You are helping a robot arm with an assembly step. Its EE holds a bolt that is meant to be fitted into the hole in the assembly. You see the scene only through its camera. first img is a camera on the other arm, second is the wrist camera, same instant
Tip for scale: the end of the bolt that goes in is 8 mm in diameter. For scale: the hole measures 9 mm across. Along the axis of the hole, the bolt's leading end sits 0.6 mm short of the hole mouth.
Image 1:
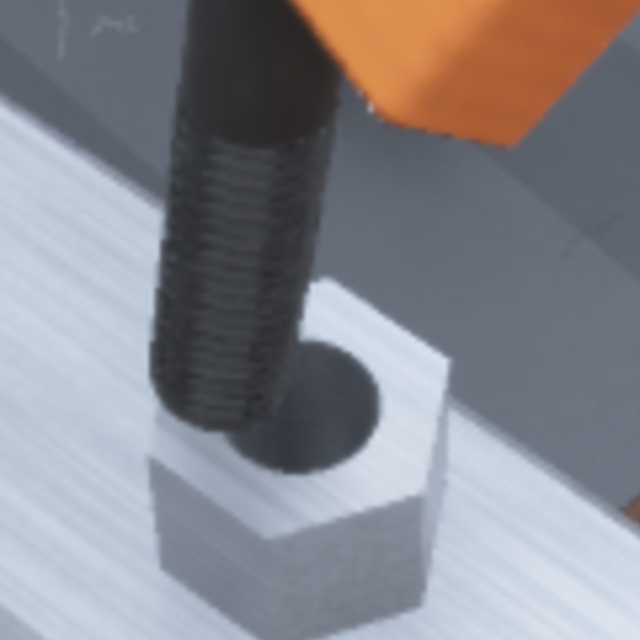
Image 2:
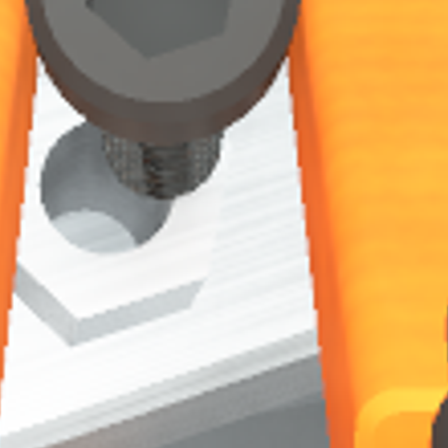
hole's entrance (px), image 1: [299, 405]
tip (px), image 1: [219, 375]
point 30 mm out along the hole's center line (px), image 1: [281, 39]
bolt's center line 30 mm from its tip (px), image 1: [269, 20]
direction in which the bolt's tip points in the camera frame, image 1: [-0.05, 0.50, 0.87]
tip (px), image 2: [162, 140]
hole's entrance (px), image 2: [107, 185]
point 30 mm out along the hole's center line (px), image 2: [141, 61]
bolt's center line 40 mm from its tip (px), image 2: [162, 22]
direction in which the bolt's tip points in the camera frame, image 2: [0.00, 0.35, 0.94]
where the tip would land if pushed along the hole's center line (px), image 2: [162, 142]
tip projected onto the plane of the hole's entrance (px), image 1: [220, 381]

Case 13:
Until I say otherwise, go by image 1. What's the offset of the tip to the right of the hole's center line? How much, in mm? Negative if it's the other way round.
-4.2

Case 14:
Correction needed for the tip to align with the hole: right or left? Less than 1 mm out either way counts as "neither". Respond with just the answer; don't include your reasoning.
right

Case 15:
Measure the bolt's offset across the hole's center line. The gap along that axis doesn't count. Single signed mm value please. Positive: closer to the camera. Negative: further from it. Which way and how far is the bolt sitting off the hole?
-1.9

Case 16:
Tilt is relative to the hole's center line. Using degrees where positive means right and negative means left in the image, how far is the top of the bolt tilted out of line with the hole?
7.1°

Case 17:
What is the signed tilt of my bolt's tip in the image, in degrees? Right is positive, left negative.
-7.1°

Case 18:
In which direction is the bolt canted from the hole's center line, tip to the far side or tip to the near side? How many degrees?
far side, 1.8°
